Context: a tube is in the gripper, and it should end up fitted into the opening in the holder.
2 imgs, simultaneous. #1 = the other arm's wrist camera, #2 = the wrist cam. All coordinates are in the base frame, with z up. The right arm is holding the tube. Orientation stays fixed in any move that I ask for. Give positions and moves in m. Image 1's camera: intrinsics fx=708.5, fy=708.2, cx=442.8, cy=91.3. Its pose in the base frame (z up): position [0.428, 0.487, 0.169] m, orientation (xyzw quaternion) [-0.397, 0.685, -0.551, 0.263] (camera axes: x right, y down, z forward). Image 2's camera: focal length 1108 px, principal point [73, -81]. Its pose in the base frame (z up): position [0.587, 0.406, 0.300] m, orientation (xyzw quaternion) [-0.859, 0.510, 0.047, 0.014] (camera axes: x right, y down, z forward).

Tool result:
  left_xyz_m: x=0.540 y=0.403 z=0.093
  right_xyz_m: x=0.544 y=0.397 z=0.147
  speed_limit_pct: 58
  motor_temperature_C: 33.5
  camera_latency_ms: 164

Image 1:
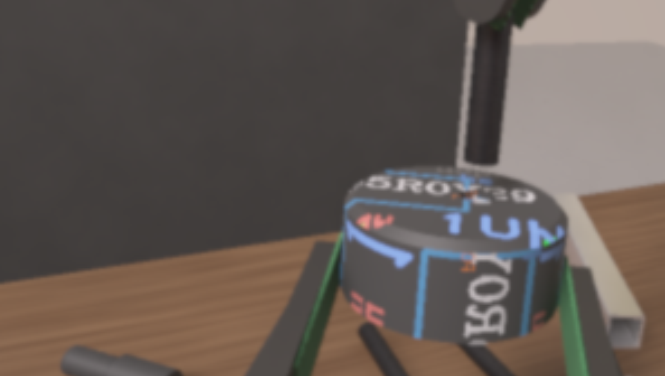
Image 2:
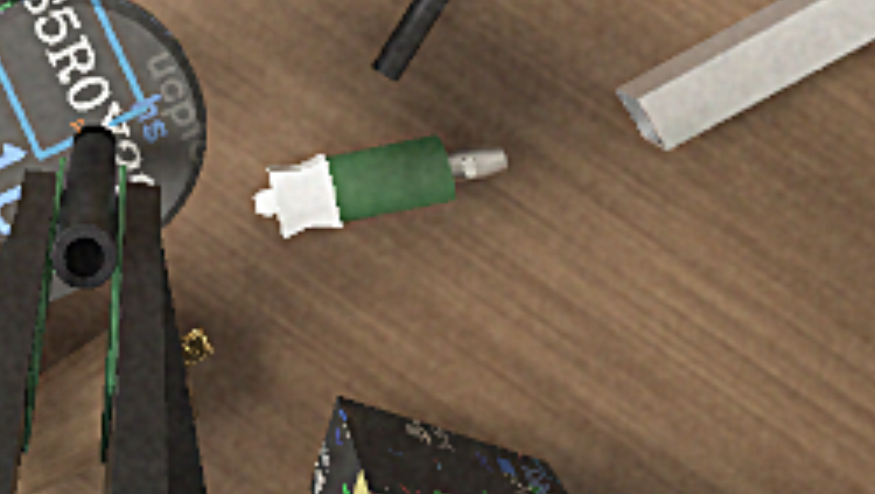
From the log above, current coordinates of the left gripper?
x=0.540 y=0.403 z=0.093
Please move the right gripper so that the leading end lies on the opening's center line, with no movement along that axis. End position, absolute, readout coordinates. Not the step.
x=0.544 y=0.397 z=0.147
